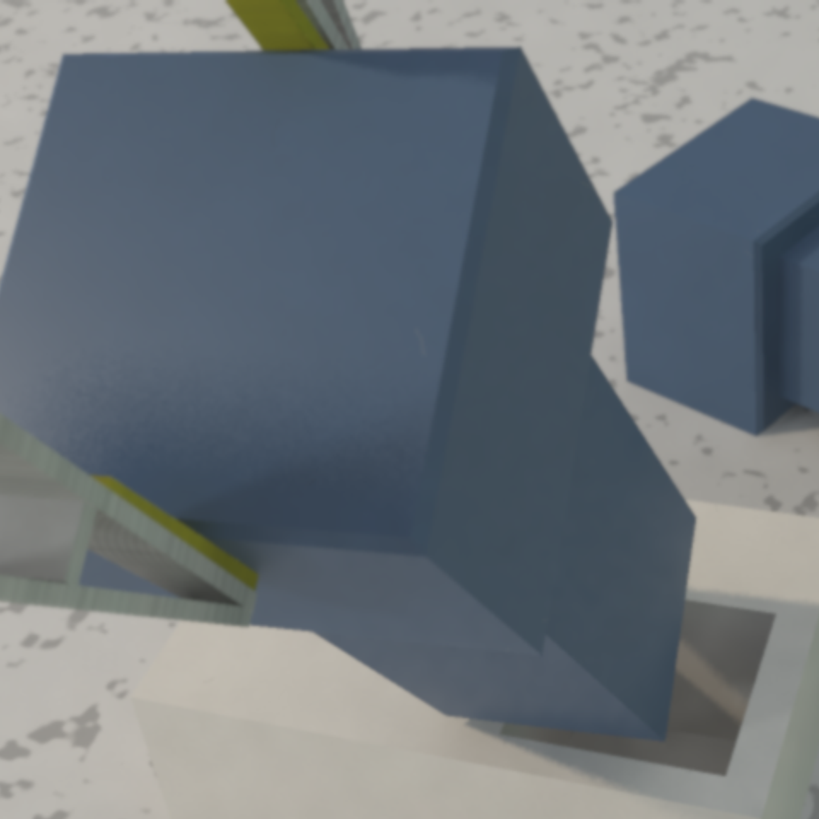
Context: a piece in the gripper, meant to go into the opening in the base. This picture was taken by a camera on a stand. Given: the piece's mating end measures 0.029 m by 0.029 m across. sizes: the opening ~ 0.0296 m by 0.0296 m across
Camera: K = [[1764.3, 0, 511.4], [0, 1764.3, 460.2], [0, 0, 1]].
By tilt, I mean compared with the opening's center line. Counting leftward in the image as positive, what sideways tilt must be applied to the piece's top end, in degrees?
-13°

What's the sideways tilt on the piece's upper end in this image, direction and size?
Left, 13°

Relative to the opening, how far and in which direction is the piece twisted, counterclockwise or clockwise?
It's twisted 3° counterclockwise.

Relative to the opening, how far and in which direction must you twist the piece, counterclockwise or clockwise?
Twist it 3° clockwise.

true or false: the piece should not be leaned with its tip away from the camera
true

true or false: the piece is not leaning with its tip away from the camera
false

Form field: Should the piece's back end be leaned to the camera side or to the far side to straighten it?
The back end should be leaned 30° to the far side.

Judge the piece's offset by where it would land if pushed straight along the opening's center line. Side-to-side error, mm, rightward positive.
-8.5 mm
